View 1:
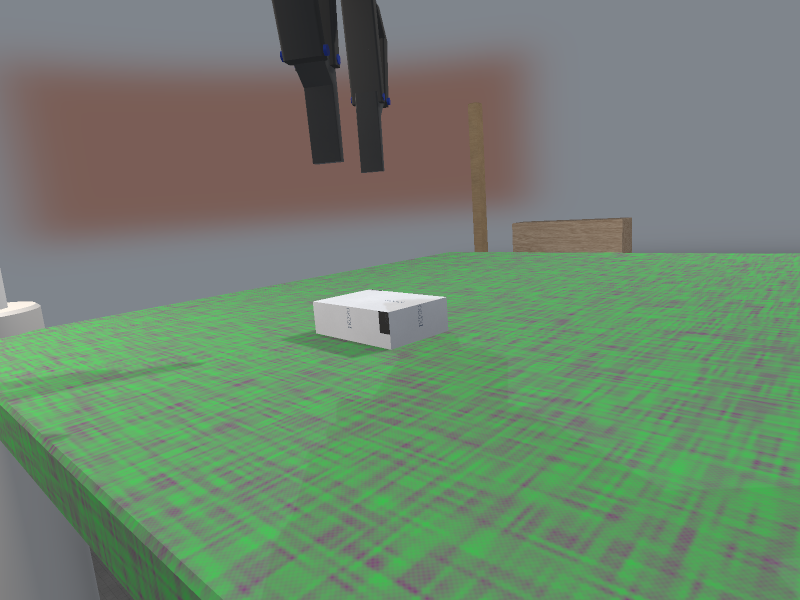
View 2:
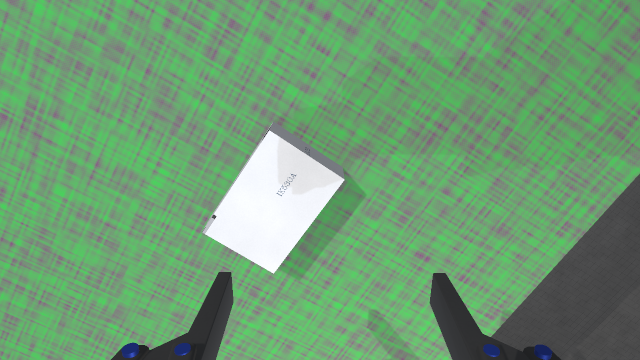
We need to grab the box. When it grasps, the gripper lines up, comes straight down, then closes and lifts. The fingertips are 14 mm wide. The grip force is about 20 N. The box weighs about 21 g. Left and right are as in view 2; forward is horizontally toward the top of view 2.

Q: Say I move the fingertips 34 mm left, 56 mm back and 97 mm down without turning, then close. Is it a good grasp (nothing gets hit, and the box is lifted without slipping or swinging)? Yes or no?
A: No

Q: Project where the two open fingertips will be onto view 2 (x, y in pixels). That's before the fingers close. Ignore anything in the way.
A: (215, 272) and (335, 273)

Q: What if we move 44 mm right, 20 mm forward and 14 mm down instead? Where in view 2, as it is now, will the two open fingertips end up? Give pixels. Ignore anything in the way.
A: (343, 226) and (534, 227)

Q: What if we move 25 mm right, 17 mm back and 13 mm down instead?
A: (298, 302) and (477, 303)

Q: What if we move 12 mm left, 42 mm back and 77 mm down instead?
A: (242, 272) and (373, 272)
